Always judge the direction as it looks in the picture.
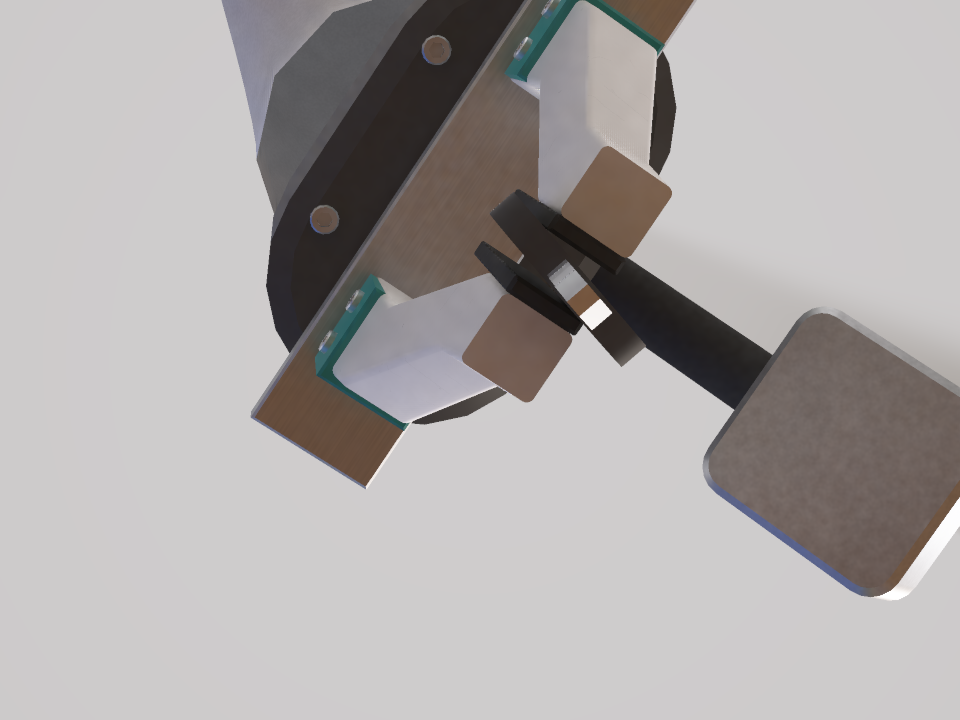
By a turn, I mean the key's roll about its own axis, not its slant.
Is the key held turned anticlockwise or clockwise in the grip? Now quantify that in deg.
Clockwise, 15°
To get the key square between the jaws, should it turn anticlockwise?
Yes
